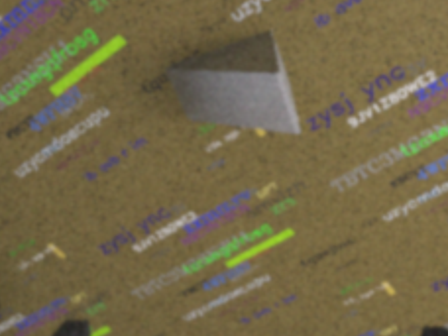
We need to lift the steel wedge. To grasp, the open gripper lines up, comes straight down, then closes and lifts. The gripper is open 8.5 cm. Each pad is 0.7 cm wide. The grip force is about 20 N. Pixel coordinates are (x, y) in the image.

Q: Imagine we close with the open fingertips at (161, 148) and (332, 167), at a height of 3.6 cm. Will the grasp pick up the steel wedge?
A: No
